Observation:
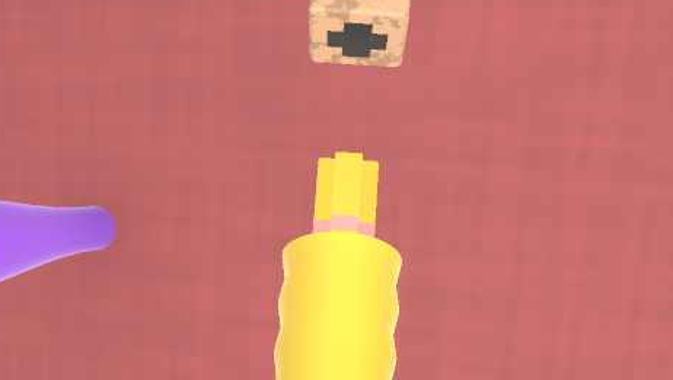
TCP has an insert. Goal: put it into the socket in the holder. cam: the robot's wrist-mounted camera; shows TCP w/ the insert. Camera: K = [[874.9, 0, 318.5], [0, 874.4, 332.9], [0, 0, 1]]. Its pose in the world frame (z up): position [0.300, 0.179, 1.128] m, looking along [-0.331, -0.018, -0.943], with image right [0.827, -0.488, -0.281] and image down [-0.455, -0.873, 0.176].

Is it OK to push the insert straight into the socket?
Yes. It's lined up and straight, so push it straight in.

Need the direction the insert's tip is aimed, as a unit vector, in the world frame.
[0.42, 0.81, -0.41]

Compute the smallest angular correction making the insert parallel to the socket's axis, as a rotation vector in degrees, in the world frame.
[0, 0, 0]

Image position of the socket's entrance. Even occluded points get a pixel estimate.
[357, 40]

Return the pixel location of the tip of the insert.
[348, 164]

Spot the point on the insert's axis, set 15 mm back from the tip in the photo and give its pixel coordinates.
[339, 287]

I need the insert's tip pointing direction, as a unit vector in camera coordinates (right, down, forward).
[0.07, -0.97, 0.24]

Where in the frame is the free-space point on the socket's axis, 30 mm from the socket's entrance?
[340, 275]

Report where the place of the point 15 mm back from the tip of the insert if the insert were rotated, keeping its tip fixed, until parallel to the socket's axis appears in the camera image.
[339, 287]

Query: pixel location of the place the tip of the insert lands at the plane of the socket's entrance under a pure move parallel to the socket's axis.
[357, 40]

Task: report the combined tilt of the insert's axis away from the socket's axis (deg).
0
